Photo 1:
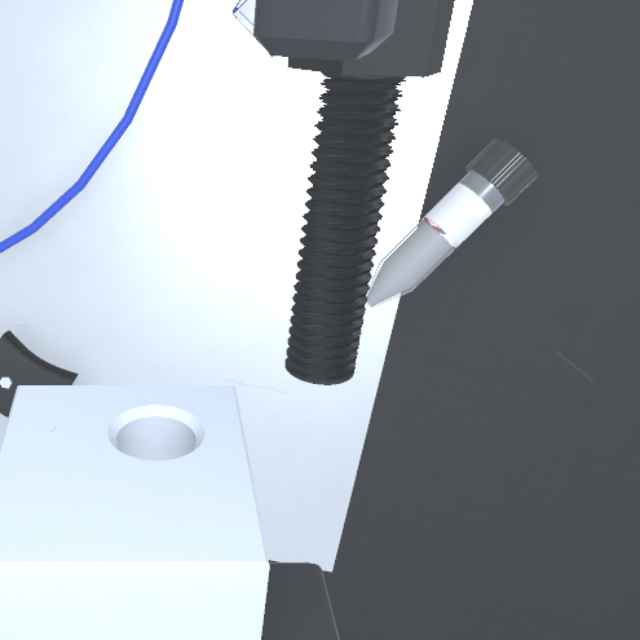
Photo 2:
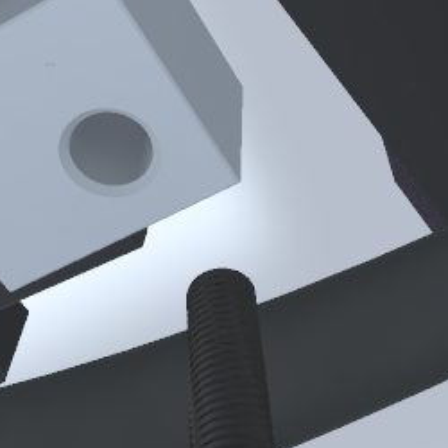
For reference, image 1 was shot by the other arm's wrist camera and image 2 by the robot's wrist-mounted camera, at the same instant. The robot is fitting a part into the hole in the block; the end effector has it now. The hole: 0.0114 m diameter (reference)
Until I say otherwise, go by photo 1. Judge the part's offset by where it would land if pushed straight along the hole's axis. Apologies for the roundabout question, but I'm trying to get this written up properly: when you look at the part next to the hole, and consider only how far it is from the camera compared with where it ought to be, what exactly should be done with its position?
Move it closer to the camera
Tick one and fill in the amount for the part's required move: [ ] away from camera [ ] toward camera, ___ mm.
Toward camera, 7.4 mm
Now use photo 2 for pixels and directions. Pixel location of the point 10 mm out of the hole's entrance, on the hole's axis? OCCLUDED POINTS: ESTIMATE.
[101, 192]
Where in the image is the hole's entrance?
[110, 154]
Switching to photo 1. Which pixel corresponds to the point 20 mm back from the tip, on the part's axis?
[339, 231]
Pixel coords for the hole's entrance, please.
[156, 431]
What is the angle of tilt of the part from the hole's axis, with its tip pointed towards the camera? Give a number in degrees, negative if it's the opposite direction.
4
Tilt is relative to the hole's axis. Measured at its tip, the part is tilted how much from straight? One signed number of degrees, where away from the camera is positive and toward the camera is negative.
-4°
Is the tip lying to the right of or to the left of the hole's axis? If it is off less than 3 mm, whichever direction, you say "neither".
right
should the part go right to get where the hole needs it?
no
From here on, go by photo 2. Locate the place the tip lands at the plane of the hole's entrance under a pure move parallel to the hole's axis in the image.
[222, 263]
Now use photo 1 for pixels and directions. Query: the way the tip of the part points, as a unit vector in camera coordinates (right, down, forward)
[-0.03, 0.88, 0.47]
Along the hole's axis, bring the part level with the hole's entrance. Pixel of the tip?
[312, 415]
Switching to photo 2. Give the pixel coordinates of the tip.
[221, 295]
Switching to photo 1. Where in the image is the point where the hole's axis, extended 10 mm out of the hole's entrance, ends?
[156, 370]
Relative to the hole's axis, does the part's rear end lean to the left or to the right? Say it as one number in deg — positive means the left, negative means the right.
-1
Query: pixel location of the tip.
[318, 370]
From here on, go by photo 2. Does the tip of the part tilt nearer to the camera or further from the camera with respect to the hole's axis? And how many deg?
1° further
